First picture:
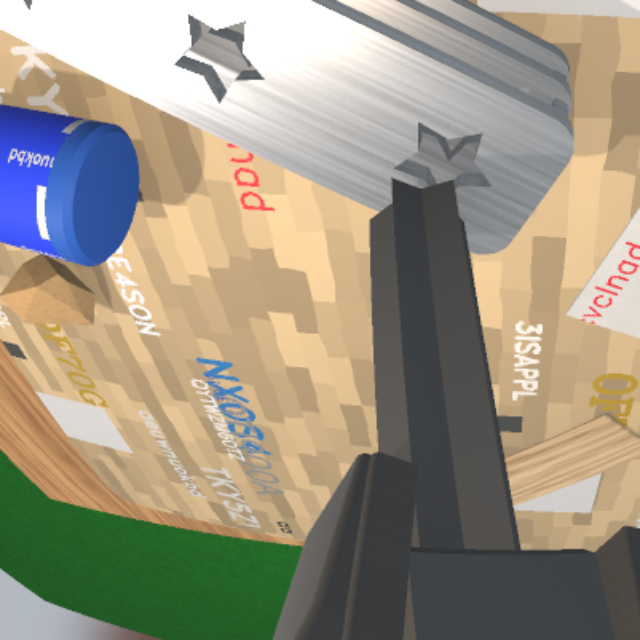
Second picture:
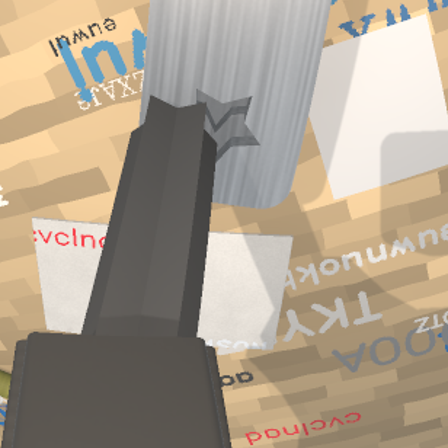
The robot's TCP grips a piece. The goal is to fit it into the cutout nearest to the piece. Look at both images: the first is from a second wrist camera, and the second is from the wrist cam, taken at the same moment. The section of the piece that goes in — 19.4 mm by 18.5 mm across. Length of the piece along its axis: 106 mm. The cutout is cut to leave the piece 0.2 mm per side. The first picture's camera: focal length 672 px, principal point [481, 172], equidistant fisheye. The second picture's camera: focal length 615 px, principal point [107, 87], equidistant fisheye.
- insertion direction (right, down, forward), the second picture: [0.19, -0.40, 0.89]
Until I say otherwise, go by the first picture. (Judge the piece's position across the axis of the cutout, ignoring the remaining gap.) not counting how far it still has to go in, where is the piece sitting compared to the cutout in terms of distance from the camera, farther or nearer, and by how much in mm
farther, 9.2 mm
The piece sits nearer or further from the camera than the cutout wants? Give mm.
Further, 9.2 mm.
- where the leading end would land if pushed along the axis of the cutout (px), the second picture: [177, 117]
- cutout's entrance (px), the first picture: [444, 164]
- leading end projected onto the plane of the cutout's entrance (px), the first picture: [420, 196]
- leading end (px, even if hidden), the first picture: [418, 206]
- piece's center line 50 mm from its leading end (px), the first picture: [442, 429]
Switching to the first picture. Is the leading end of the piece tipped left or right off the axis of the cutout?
left
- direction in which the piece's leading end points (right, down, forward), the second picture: [0.19, -0.61, 0.77]
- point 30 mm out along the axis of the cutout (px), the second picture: [213, 201]
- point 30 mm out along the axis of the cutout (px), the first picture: [420, 267]
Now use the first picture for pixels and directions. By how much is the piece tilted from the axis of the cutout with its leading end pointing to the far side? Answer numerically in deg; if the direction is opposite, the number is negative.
-3
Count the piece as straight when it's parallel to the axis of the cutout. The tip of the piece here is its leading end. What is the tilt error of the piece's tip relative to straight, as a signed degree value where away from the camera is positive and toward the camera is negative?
-3°
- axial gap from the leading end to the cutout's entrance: 3.4 mm
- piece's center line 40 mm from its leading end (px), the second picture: [150, 273]
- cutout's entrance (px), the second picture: [219, 126]
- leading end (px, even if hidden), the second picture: [175, 124]
